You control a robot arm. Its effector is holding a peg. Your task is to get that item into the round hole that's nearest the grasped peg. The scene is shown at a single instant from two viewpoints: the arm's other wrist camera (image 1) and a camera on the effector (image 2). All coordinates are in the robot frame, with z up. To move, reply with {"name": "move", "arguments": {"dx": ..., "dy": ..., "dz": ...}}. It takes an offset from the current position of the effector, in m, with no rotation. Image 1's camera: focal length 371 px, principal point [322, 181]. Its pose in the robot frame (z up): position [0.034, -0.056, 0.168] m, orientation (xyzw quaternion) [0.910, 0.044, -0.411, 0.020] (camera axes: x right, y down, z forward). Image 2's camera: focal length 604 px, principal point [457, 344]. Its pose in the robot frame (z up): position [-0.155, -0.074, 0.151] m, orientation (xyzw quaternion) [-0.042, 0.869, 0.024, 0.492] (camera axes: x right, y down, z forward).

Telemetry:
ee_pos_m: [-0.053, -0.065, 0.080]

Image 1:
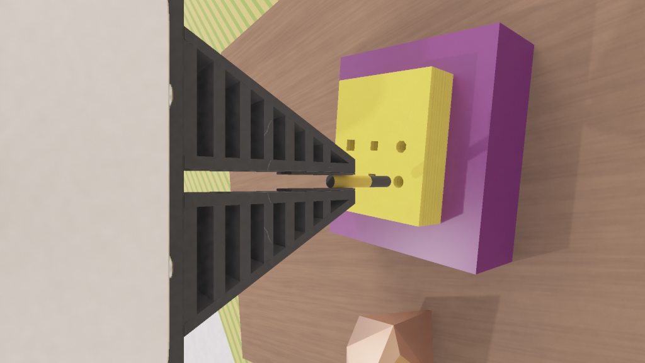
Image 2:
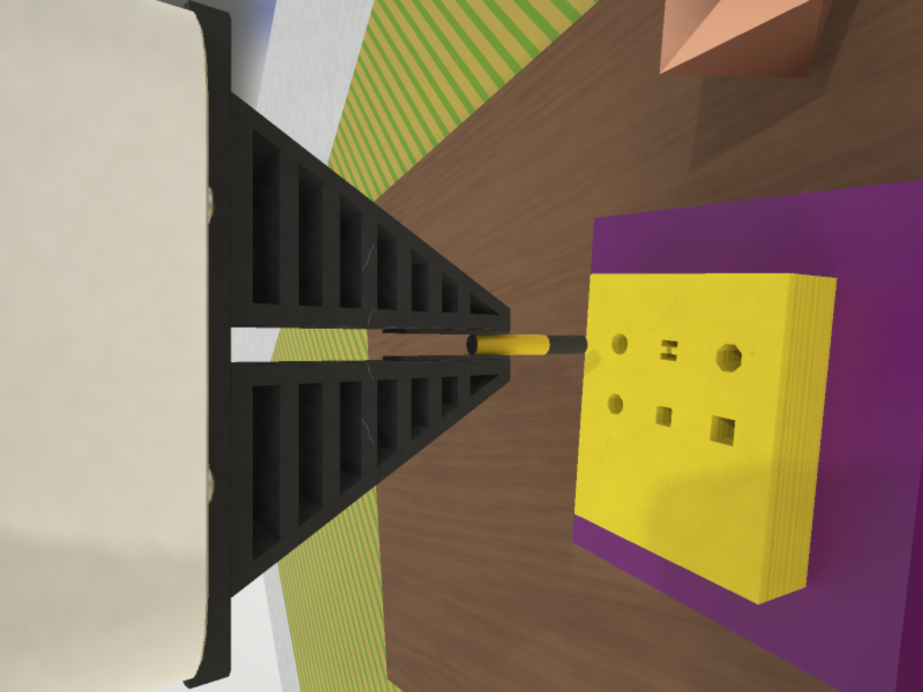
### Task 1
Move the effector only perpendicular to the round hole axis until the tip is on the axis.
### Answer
{"name": "move", "arguments": {"dx": -0.002, "dy": 0.000, "dz": 0.000}}
